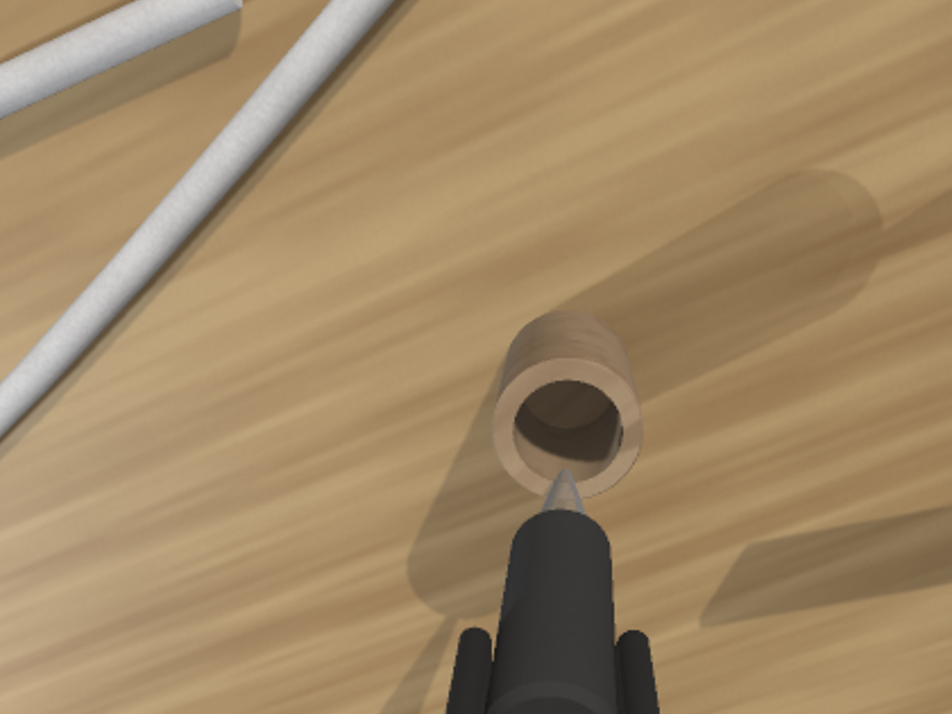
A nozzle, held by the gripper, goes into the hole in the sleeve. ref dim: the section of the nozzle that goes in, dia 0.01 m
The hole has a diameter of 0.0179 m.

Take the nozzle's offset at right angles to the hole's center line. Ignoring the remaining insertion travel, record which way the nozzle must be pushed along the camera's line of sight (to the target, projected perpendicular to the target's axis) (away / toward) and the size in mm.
Toward, 6.5 mm
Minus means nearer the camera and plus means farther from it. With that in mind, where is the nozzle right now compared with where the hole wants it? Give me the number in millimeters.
+6.5 mm
